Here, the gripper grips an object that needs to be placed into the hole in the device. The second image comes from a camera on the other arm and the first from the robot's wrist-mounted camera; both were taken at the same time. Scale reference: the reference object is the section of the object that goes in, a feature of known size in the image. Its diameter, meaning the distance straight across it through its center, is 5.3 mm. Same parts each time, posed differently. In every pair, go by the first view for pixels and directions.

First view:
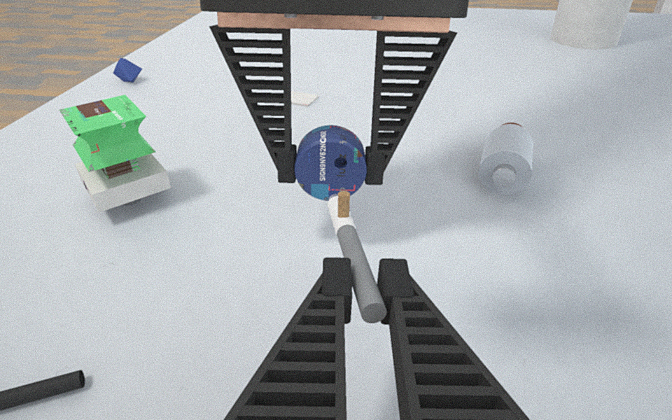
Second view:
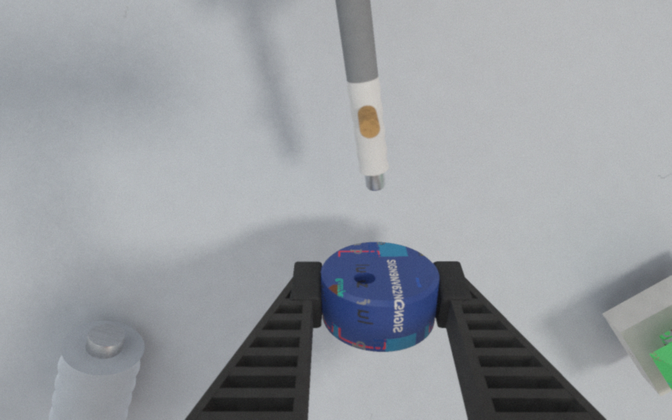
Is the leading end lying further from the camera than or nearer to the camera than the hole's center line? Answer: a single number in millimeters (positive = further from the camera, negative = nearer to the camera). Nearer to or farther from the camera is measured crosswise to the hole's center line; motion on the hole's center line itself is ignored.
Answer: 3

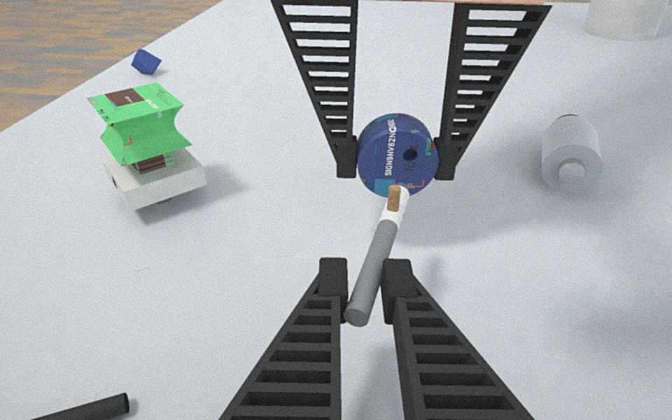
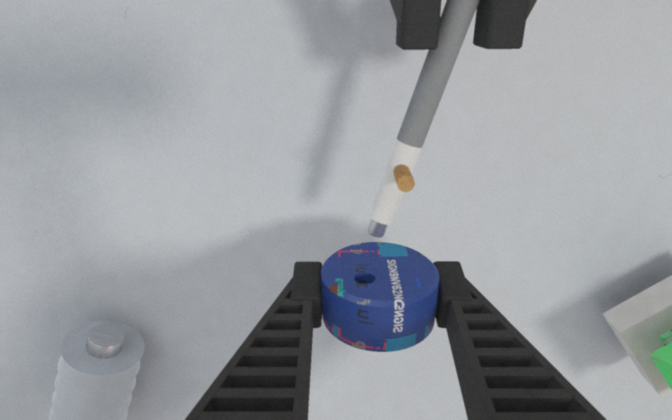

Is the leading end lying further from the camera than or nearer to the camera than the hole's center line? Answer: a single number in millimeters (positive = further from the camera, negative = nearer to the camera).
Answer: 9

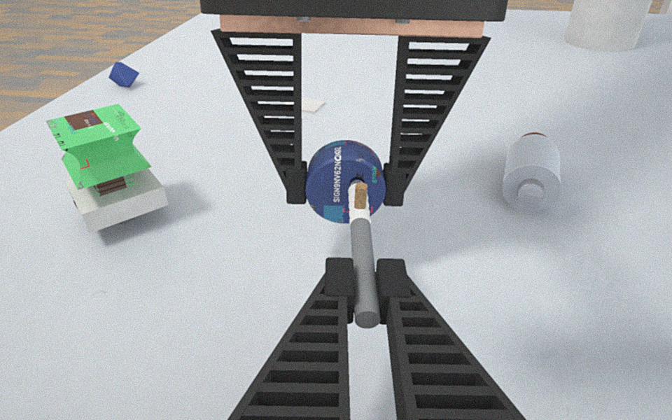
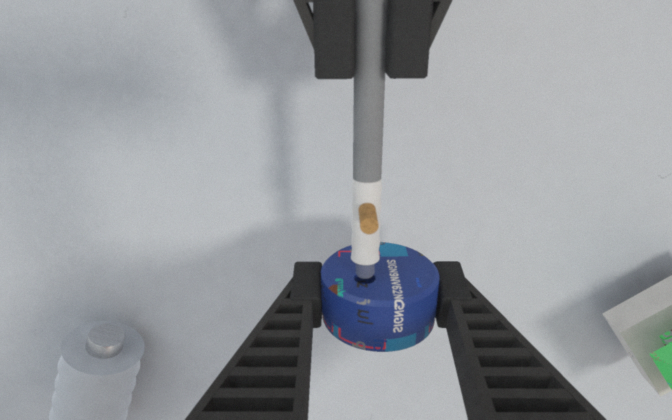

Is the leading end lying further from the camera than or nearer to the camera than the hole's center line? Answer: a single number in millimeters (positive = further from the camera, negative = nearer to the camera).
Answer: 0

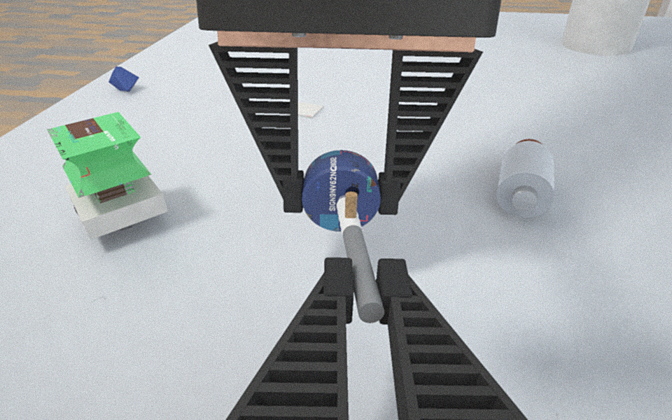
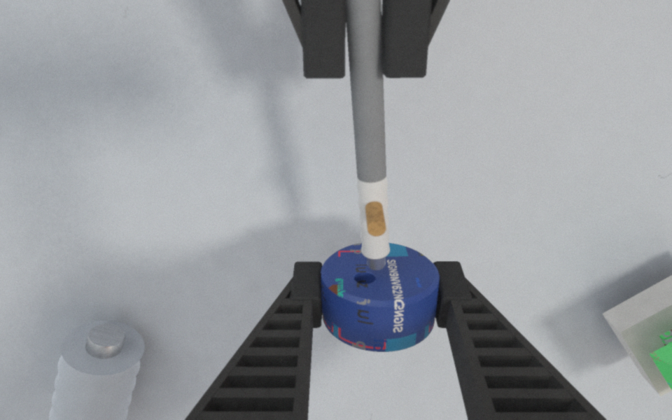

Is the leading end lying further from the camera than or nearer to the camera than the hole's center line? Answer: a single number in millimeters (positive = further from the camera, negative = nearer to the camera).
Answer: 2

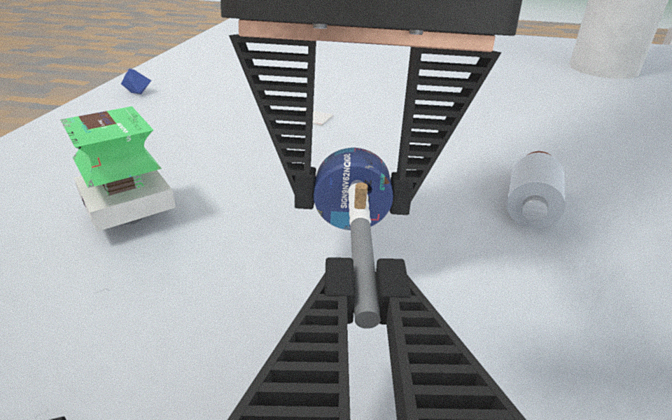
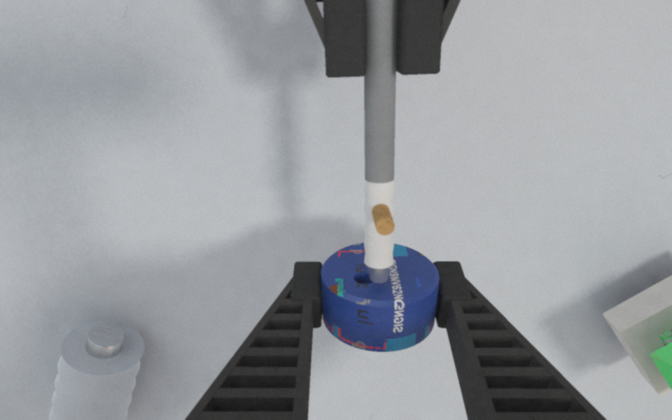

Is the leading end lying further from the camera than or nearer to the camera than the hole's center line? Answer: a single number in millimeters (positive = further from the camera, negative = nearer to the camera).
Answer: -4

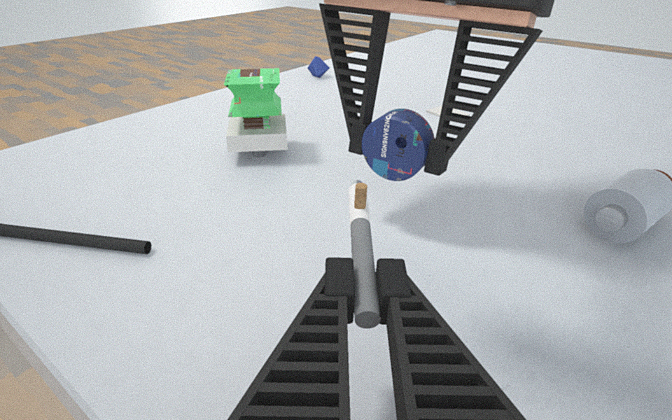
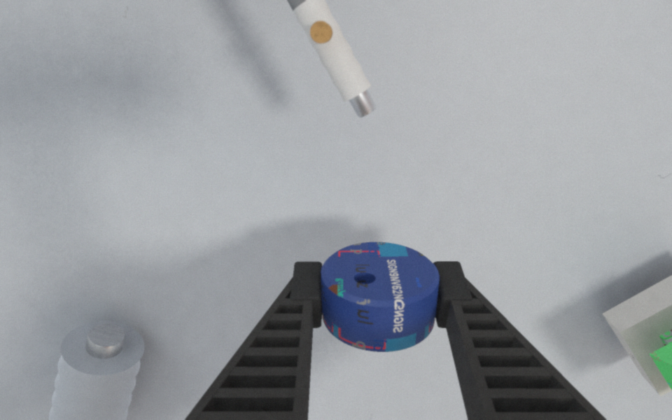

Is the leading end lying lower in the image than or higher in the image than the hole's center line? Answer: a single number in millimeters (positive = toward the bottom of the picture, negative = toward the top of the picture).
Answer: 3
